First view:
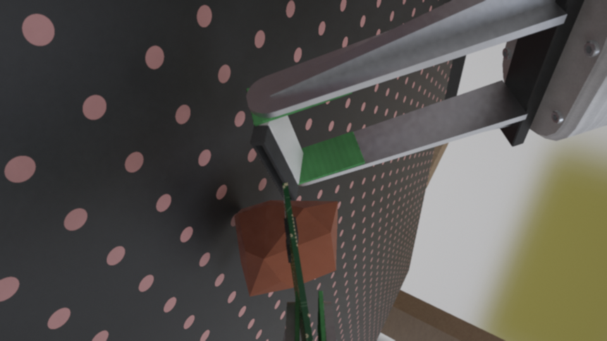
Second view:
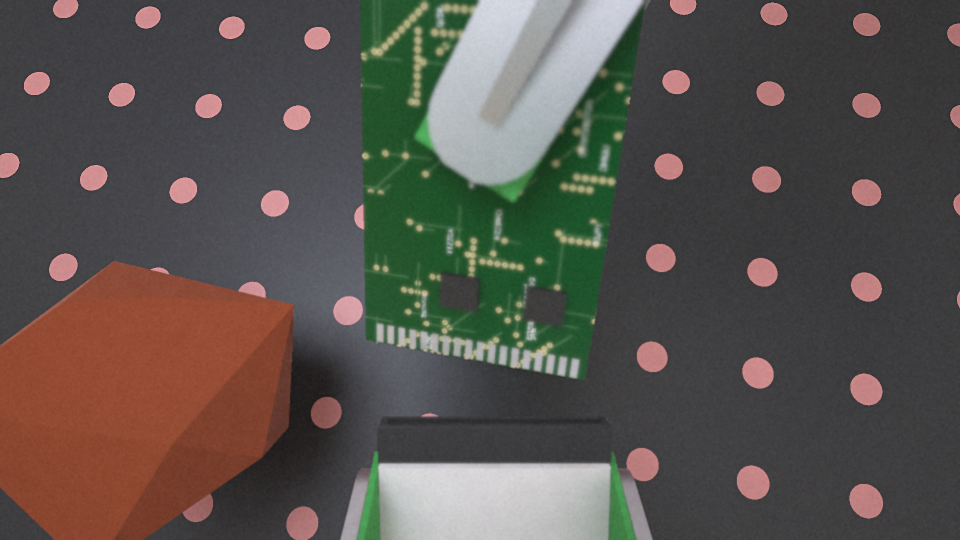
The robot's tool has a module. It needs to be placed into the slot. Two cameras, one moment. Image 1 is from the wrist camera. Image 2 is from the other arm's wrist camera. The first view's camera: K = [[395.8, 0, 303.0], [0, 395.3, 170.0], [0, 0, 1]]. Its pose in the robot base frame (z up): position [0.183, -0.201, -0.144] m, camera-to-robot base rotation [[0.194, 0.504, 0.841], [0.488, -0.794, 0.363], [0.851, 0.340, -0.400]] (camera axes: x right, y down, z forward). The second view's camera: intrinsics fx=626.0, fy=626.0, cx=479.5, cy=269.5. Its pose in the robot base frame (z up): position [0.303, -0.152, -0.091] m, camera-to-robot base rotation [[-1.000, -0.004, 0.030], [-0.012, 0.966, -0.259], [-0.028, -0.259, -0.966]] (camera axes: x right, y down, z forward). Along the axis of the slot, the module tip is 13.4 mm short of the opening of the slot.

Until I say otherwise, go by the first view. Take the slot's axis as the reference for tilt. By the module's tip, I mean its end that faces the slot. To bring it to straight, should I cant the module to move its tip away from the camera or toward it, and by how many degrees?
Tip toward the camera, 9°

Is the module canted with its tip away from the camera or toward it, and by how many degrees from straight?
Tip away from the camera, 9°

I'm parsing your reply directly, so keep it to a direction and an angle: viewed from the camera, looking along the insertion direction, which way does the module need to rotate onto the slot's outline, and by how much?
counterclockwise 13°

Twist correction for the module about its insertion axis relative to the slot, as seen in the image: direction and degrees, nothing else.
counterclockwise 13°

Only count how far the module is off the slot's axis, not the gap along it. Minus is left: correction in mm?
-6.3 mm

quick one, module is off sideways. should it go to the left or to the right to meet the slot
to the left

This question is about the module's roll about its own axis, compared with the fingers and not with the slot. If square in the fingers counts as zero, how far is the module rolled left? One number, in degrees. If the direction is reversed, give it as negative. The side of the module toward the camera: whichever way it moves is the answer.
0

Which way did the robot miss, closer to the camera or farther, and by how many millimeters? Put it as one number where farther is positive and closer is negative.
+1.9 mm

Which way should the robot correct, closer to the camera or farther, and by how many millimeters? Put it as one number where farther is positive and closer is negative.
-1.9 mm
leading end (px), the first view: (287, 213)
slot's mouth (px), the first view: (275, 175)
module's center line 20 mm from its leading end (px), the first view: (295, 266)
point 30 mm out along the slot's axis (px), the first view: (261, 255)
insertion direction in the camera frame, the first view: [0.12, -0.86, 0.49]
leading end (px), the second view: (472, 358)
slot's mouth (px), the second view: (494, 421)
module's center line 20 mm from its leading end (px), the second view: (479, 251)
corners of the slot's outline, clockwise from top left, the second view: (387, 418), (600, 418), (603, 423), (386, 423)
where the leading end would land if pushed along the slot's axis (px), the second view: (472, 432)
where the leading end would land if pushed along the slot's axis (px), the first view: (292, 180)

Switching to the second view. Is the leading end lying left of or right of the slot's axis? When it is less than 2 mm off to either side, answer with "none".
left

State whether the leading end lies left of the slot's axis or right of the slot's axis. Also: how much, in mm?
3.9 mm left
